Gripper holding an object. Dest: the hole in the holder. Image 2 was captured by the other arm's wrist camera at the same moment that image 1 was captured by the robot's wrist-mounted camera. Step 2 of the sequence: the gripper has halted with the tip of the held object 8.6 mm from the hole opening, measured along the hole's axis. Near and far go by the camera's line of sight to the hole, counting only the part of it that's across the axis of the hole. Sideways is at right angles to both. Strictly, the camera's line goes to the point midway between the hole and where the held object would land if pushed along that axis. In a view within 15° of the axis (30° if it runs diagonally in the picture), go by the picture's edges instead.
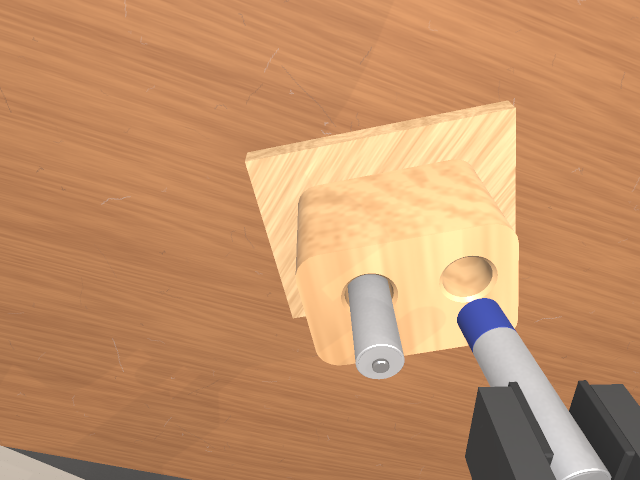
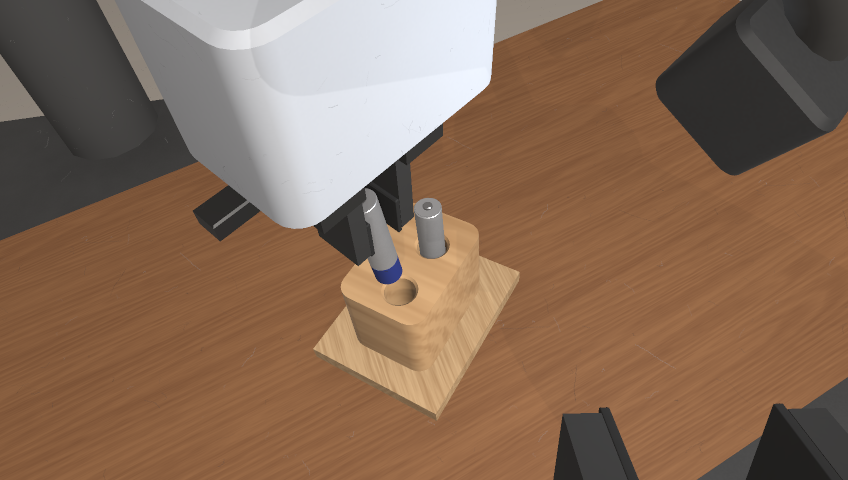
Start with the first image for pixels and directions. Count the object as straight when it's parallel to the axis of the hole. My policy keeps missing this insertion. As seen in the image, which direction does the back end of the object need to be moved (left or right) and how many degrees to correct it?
Left, 6 degrees
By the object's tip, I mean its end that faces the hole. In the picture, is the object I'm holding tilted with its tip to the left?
Yes
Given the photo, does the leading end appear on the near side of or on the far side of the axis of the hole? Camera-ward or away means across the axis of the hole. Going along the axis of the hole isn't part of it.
Far side
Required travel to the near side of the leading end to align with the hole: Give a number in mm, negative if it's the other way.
4
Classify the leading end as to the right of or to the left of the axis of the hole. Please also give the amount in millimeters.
Left, 1 mm
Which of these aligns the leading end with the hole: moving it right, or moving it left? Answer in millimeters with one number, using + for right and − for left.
1
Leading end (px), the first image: [477, 314]
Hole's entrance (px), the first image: [468, 279]
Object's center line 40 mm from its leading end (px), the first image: [568, 468]
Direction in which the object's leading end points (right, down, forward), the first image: [-0.13, -0.53, 0.84]
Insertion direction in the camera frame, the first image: [-0.02, -0.54, 0.84]
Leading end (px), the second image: [388, 272]
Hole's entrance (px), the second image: [399, 290]
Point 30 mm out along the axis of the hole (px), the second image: [389, 240]
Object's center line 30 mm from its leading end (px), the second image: [370, 226]
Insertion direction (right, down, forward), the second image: [0.08, 0.63, 0.77]
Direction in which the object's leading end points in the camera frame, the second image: [0.15, 0.56, 0.81]
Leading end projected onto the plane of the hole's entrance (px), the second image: [391, 285]
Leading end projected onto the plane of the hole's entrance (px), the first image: [468, 291]
